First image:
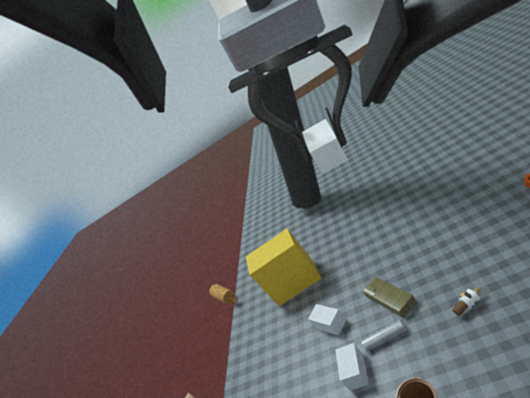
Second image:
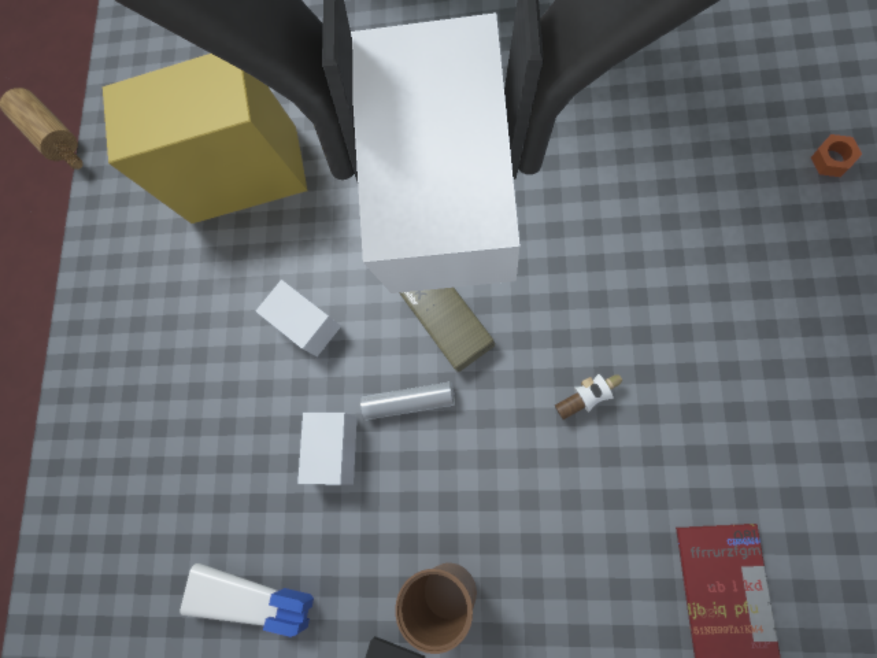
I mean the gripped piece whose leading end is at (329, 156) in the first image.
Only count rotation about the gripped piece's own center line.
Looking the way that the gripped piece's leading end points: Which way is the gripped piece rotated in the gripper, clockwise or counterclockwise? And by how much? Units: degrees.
Clockwise, 5°
